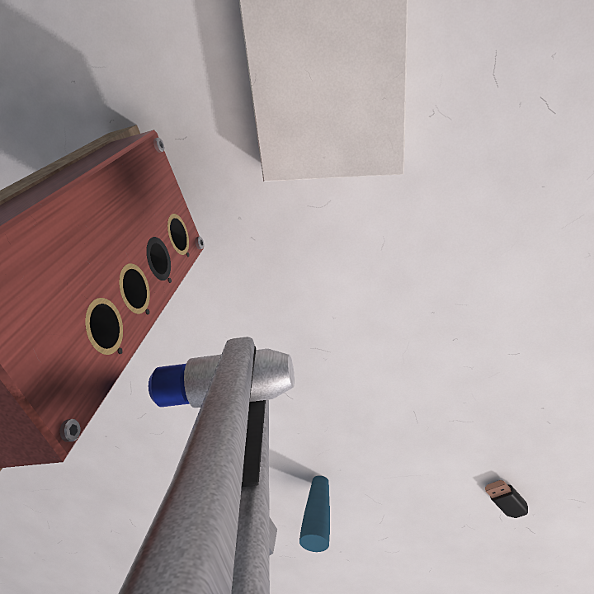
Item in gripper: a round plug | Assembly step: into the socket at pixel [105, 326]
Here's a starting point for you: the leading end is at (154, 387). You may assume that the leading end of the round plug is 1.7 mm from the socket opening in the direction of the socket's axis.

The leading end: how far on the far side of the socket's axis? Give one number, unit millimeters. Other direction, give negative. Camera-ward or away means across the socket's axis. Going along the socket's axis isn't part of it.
20
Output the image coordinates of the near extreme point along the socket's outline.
(89, 326)
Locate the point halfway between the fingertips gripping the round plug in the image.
(248, 369)
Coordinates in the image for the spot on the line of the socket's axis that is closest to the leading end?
(109, 325)
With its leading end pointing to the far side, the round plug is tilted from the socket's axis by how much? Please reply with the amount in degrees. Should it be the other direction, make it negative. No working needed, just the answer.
-7.1
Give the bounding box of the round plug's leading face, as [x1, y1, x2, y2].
[148, 373, 160, 401]
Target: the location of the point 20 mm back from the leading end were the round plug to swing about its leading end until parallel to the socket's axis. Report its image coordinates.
(207, 380)
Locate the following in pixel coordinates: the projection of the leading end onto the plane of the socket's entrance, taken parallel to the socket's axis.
(150, 388)
